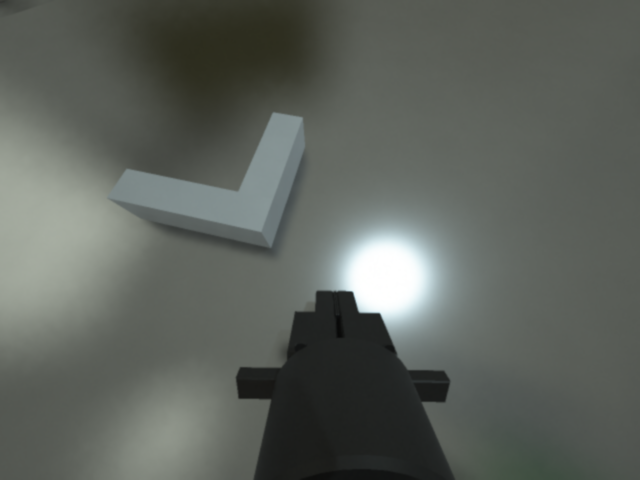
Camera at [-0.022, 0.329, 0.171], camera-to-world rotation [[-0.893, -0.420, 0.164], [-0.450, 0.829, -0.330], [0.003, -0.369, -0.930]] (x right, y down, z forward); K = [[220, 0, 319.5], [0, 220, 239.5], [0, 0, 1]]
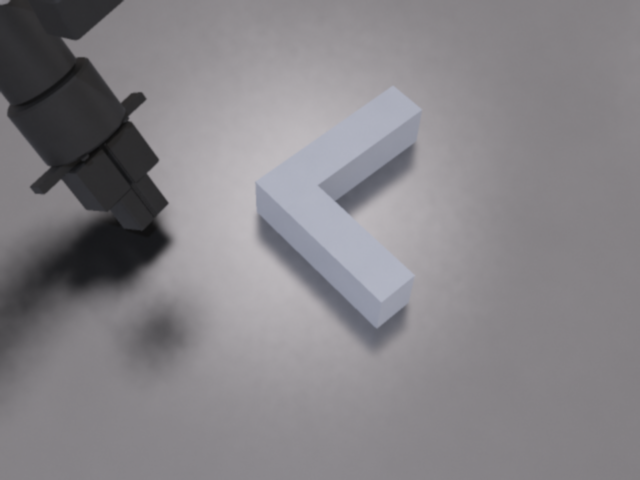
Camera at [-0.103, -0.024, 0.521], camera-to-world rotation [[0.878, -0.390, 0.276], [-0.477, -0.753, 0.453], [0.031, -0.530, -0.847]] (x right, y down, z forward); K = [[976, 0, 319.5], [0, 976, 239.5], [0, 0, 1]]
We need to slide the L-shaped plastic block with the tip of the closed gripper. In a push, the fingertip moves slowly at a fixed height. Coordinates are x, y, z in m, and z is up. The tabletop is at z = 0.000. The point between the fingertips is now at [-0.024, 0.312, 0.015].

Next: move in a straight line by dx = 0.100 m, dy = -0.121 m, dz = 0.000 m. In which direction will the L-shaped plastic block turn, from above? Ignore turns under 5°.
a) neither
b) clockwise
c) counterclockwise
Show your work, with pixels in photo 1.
The push goes from [334, 305] to [293, 135].
In photo 1, it goes mostly up.
The center of mass is at [234, 190].
The push's line passes right of the center of mass.
Pushing up, right of the center of mass, turns it counterclockwise.
Answer: c

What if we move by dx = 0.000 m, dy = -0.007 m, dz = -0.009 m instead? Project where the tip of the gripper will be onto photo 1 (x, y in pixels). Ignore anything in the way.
[337, 297]

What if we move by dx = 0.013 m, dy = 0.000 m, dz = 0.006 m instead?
[317, 295]

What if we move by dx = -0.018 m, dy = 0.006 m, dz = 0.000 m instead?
[354, 326]

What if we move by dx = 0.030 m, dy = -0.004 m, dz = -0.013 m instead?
[299, 283]
